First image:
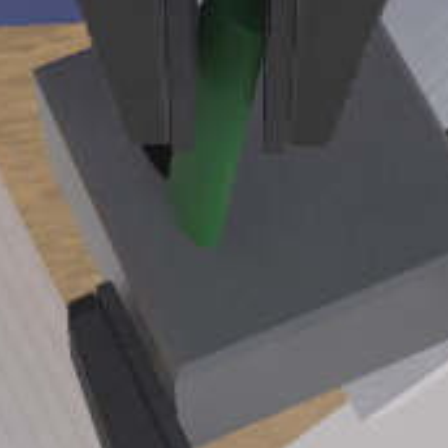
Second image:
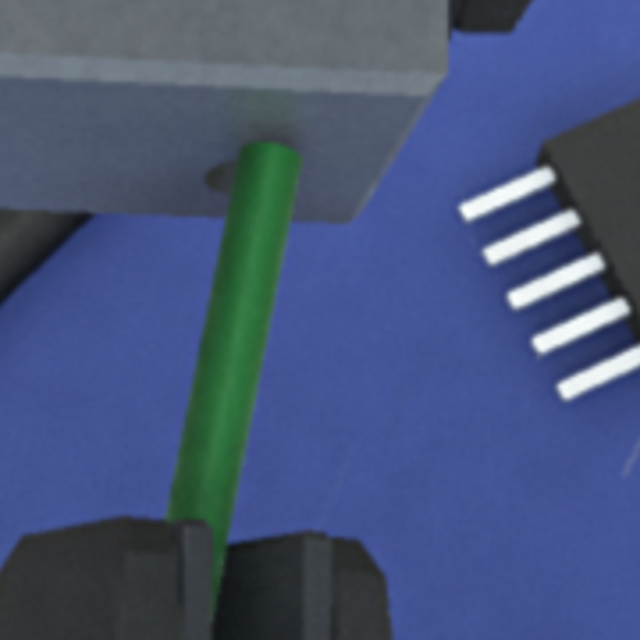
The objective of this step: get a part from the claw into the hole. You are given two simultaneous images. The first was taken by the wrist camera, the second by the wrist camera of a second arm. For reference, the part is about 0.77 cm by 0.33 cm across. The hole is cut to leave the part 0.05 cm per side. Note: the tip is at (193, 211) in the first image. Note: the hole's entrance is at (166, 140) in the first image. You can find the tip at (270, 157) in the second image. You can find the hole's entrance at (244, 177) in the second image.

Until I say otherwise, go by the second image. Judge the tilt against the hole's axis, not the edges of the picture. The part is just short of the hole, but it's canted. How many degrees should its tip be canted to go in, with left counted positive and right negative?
+10°
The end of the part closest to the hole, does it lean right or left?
It leans right.
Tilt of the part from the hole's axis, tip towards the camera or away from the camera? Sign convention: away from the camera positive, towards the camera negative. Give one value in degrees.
-3
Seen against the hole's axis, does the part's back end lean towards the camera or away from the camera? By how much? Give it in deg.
away, 3 deg
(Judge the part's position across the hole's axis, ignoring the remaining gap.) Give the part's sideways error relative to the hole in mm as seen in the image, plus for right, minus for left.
+1.3 mm
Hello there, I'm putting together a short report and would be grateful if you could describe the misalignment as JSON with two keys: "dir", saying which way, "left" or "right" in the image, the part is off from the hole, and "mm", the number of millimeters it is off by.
{"dir": "right", "mm": 1.3}
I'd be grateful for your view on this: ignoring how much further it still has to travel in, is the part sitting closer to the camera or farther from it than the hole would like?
closer
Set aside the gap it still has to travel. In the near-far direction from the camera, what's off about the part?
It's too near the camera.
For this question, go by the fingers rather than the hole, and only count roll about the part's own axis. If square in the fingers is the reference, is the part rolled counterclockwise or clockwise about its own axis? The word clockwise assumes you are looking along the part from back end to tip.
counterclockwise
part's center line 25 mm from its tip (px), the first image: (233, 21)
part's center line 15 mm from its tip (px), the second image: (212, 446)
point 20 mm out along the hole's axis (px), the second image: (236, 554)
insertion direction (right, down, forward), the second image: [0.04, -0.95, 0.30]
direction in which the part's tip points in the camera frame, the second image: [0.21, -0.95, 0.25]
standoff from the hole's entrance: 0.5 mm
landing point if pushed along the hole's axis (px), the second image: (270, 147)
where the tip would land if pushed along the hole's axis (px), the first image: (193, 214)
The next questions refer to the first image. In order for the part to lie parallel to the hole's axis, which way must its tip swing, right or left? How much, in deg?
right, 8 deg
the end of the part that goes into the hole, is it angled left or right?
left
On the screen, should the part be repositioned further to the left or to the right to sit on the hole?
It should be repositioned further to the left.
